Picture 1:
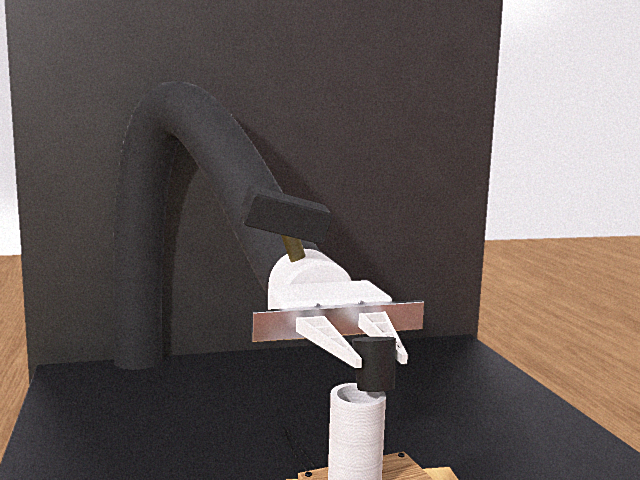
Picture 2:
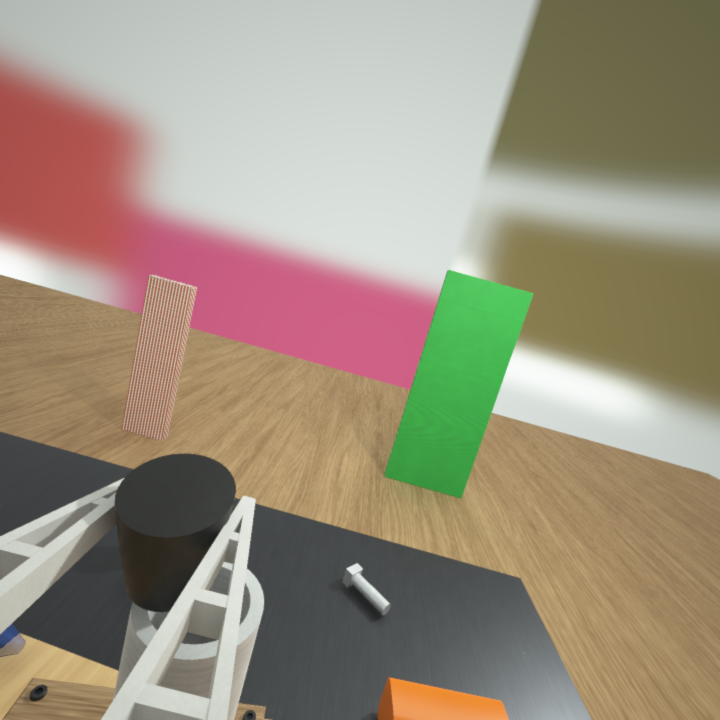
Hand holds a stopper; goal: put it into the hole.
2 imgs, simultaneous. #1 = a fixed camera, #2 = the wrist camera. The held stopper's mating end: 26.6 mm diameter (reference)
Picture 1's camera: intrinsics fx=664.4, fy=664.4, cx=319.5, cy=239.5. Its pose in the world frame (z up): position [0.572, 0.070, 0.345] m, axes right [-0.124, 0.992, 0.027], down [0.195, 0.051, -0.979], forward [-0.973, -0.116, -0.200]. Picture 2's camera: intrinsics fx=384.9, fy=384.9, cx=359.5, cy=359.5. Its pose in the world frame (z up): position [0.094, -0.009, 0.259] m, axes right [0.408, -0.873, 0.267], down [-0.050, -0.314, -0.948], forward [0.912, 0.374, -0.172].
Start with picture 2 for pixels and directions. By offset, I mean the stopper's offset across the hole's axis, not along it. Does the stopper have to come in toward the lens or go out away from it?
in

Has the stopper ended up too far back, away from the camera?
Yes

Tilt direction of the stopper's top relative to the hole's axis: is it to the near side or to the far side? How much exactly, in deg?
Near side, 14.1°

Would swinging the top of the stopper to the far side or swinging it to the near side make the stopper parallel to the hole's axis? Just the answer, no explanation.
Far side
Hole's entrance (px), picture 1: [358, 394]
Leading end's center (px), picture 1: [376, 388]
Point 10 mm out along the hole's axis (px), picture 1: [358, 379]
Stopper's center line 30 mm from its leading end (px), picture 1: [373, 341]
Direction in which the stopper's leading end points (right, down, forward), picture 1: [0.04, 1.00, -0.05]
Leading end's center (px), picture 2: [173, 569]
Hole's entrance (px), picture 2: [201, 599]
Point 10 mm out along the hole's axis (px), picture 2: [208, 569]
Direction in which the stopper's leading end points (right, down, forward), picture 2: [-0.25, 0.87, 0.42]
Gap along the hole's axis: 4.2 mm
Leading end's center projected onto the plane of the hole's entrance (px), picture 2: [170, 582]
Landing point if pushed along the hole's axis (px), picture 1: [375, 394]
